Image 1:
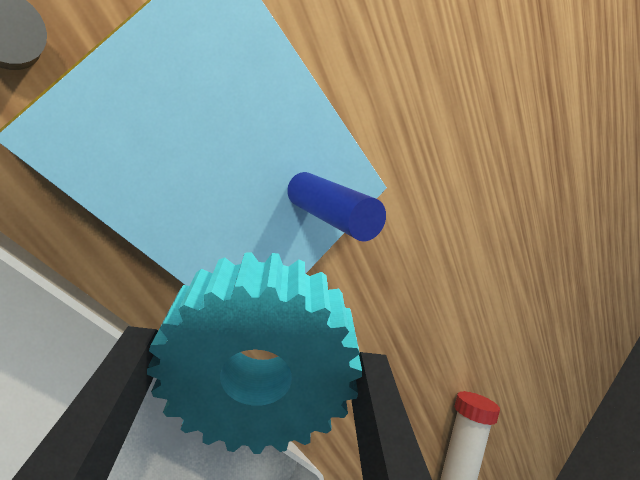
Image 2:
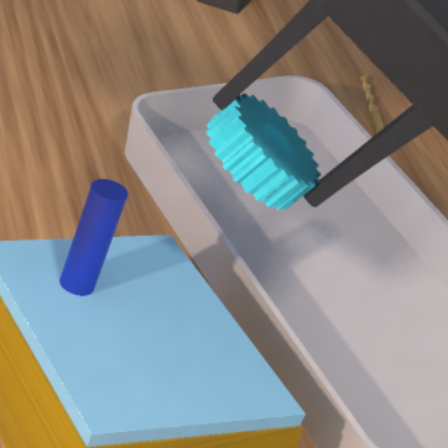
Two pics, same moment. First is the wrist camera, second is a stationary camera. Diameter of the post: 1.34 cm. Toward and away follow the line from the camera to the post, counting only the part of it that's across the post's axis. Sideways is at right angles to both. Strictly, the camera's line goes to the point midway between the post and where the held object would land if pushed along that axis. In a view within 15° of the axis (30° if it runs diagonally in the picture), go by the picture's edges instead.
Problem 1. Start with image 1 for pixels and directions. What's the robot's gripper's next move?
Swing the gripped piece's tail end 20 degrees up in the image and 17 degrees away from the camera, pivoting on its leading end. Shift the gripped piece 39 mm up in the image and 20 mm away from the camera. Then push it straight on.

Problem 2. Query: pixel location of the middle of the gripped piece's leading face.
(262, 335)

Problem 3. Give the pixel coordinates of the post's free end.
(367, 219)

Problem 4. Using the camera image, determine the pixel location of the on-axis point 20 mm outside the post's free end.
(412, 241)

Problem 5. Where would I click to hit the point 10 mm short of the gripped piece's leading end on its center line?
(257, 365)

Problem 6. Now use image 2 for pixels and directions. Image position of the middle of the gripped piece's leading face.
(249, 163)

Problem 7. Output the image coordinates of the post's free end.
(109, 189)

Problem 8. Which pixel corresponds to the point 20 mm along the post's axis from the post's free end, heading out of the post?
(126, 141)

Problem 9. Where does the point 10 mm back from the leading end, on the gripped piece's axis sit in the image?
(270, 145)

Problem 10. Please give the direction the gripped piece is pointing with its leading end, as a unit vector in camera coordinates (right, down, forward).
[-0.59, 0.57, 0.57]

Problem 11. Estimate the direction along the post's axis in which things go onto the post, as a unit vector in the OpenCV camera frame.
[-0.19, 0.78, 0.60]

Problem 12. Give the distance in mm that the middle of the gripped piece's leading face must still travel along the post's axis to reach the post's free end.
20 mm

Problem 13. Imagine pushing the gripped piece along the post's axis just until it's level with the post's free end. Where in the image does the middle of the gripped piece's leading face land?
(229, 210)

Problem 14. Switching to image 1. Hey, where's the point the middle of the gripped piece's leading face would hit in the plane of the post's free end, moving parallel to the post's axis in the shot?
(234, 296)

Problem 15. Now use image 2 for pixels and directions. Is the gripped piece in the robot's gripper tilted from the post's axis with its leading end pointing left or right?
left

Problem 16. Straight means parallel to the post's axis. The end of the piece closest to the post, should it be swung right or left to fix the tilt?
It should be swung right.

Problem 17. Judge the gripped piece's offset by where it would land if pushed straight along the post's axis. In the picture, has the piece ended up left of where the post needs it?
No
